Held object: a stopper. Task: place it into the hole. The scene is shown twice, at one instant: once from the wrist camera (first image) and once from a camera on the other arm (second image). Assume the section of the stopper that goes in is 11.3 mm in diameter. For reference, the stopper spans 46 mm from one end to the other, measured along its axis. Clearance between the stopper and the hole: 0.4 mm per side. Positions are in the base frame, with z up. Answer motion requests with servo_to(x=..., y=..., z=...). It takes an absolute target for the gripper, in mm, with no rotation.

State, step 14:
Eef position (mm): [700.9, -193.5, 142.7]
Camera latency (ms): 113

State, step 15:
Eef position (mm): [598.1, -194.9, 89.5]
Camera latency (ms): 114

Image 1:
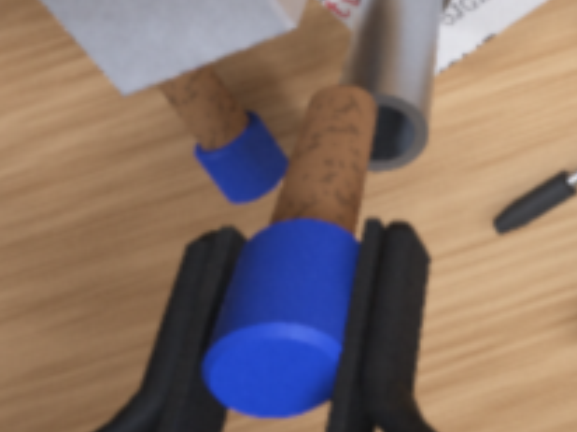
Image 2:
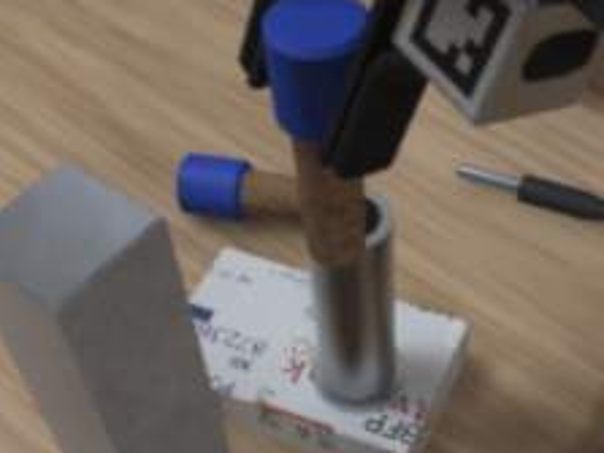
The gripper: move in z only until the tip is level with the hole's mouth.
servo_to(x=598.1, y=-194.9, z=89.4)
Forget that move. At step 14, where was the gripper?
[700.9, -193.5, 142.7]
